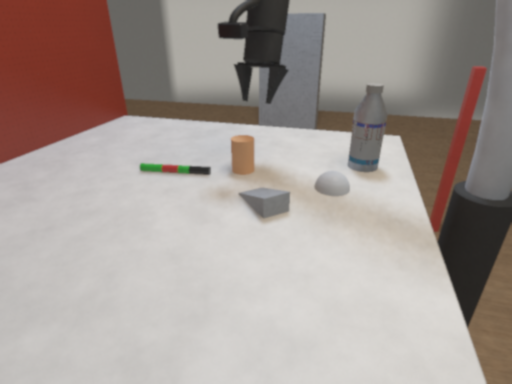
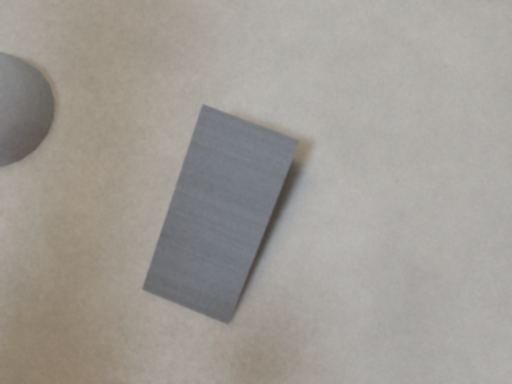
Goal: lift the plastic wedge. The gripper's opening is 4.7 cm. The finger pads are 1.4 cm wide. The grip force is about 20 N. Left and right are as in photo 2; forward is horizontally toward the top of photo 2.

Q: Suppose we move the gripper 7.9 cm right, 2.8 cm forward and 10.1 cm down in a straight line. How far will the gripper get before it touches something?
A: About 7.3 cm
